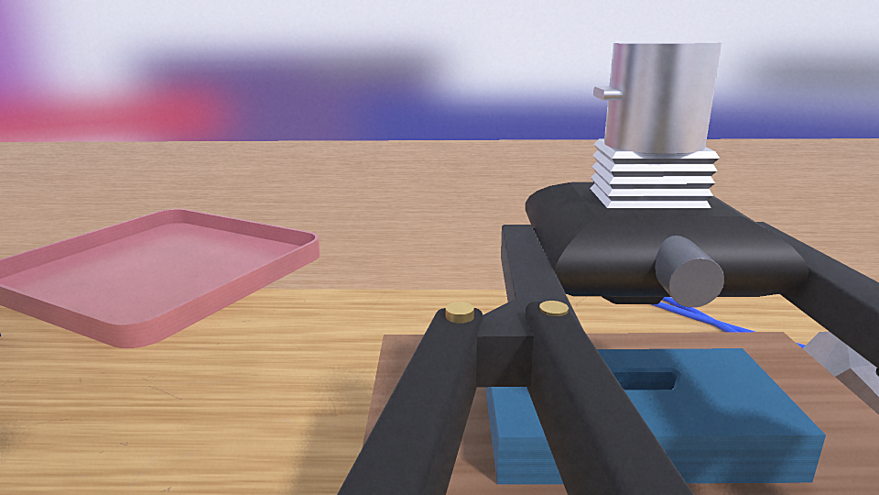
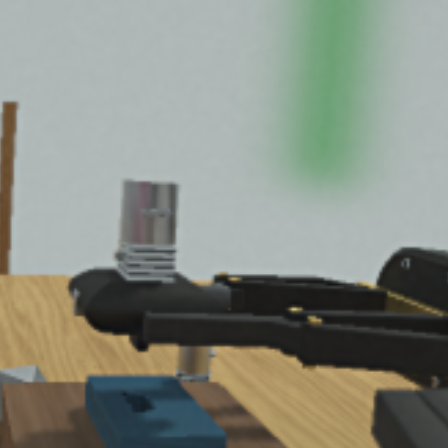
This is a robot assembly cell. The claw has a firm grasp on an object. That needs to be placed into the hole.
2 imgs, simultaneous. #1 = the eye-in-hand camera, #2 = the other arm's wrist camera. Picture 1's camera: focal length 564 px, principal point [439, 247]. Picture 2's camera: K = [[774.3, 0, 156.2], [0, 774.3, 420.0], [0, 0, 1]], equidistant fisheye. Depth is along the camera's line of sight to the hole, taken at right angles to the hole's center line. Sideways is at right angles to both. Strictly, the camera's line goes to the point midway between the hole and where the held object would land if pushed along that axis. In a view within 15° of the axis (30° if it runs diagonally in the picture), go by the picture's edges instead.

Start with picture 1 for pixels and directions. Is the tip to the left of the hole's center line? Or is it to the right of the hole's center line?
left
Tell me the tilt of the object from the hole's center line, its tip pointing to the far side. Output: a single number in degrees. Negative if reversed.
0
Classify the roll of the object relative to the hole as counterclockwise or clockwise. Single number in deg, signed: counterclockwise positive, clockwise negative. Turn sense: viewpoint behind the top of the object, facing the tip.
-1
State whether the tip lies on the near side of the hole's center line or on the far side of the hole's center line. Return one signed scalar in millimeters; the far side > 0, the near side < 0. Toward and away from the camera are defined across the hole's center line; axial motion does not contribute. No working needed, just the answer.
+1.1
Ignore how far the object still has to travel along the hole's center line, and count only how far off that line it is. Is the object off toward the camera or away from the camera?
away from the camera
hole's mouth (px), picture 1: [634, 378]
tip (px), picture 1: [633, 300]
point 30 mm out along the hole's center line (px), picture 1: [648, 272]
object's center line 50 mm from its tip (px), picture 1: [659, 93]
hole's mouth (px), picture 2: [139, 401]
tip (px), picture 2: [139, 347]
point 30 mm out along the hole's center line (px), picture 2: [144, 323]
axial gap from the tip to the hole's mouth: 21.6 mm
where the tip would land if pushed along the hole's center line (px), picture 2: [135, 403]
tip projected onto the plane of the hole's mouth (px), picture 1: [624, 374]
